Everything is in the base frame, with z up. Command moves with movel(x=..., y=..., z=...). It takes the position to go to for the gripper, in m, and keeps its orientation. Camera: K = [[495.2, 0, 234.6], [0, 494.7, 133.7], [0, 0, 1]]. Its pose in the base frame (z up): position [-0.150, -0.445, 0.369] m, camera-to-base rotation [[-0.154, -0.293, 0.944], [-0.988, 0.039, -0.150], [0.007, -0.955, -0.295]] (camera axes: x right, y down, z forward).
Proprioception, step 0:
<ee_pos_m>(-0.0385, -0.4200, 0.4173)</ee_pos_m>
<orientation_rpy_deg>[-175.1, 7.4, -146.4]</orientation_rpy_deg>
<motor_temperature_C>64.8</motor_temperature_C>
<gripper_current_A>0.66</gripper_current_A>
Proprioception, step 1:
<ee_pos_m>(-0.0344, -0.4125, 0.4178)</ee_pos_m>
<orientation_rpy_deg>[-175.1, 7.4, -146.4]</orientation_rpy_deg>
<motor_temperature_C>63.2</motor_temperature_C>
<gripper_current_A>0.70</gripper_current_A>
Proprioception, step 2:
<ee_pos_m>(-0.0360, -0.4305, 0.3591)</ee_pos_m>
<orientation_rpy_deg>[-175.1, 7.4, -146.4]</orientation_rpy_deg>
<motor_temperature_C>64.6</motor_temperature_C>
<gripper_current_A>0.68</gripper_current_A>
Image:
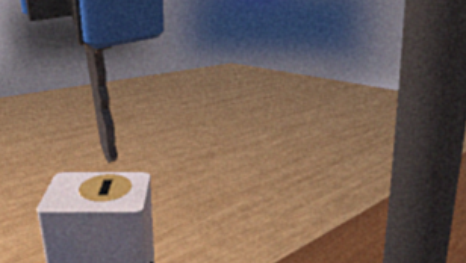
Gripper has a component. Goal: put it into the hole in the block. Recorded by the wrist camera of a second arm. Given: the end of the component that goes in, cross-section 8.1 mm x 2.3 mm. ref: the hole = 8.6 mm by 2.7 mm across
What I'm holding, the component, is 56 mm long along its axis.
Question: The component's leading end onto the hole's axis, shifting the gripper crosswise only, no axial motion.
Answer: movel(x=-0.0364, y=-0.4285, z=0.3590)

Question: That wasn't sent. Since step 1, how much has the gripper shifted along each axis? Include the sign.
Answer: (-0.0016, -0.0180, -0.0587)
